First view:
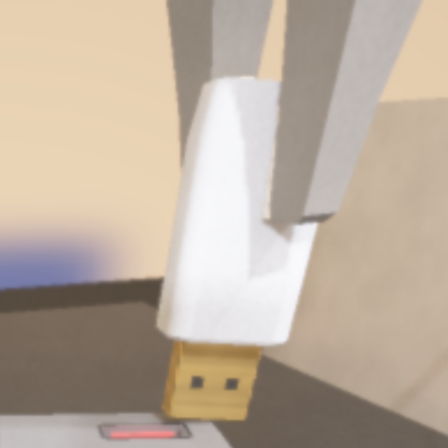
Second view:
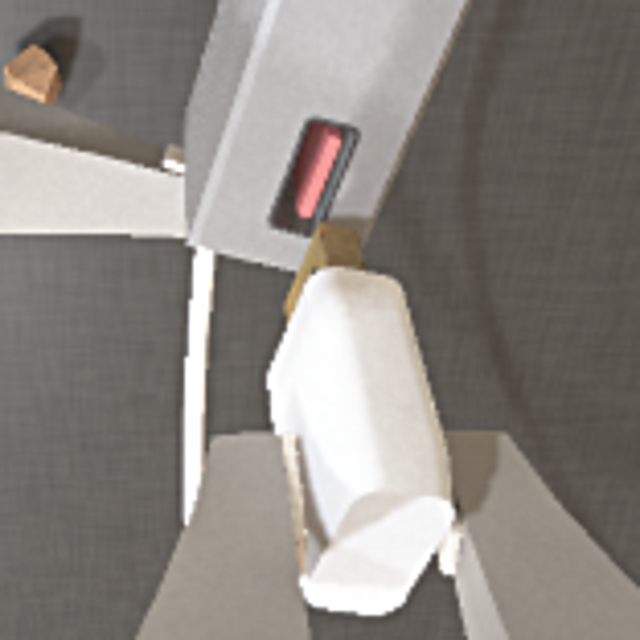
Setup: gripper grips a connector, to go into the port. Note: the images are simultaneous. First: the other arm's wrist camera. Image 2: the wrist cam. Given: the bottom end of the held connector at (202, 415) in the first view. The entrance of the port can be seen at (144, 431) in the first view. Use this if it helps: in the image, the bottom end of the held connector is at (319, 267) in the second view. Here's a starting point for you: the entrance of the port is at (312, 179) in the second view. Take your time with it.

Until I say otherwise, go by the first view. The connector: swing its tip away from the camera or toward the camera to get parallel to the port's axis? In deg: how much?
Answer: Away, 4°
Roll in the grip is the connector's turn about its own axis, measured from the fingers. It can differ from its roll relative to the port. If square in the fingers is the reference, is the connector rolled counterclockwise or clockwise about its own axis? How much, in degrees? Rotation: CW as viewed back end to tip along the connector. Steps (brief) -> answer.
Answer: Across its tip, its midline runs from (164, 414) to (239, 417)
Square in the fingers, that would run from (168, 417) to (234, 414)
So it's rolled about 16° clockwise
Answer: Clockwise, 16°
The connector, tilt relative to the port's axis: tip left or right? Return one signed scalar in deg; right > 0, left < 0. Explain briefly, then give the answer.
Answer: Tip at (202, 415)
30 mm back along its center line: (248, 199)
If it were straight, that would be at (234, 199)
The difference has a component of 13.8 px right
At about 7.8 px/mm, that's 13.8 / 7.8 = 1.8 mm
Its back end leans asin(1.8 / 30) = 3° that way, so its tip points left
Answer: -3
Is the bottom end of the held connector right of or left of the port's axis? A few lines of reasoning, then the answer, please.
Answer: Tip at (202, 415), port at (144, 431)
Gap along the axis ≈ 0.7 mm
Pushed straight in, it lands at (201, 419)
Its miss has a component of 55.6 px right
Scale that way ≈ 6.63 px/mm
Offset = 55.6 / 6.63 = 8.4 mm
Answer: Right
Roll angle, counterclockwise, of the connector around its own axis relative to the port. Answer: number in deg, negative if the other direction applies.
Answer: 1
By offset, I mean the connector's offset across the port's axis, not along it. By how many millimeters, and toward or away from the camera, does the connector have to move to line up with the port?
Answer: 6.8 mm toward the camera.
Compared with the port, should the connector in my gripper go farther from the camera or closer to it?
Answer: It should go closer to the camera.
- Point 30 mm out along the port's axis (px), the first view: (167, 210)
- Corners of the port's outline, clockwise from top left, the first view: (100, 425), (182, 424), (190, 436), (104, 438)
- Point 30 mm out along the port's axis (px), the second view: (346, 337)
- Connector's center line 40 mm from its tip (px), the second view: (372, 532)
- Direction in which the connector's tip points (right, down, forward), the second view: [-0.02, -0.71, 0.70]
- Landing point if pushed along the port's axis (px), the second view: (318, 264)
